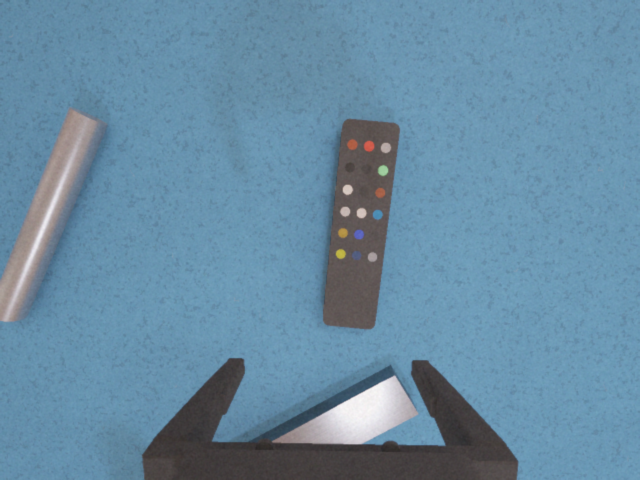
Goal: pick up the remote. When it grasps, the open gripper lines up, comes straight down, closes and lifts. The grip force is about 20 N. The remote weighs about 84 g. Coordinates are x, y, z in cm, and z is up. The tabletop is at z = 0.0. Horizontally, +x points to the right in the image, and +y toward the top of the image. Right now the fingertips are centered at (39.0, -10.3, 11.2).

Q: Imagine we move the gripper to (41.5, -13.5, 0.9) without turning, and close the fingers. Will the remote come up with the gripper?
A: No

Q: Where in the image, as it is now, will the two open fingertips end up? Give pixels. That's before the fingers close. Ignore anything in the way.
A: (310, 334) and (406, 334)

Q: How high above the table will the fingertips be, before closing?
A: 0.9 cm
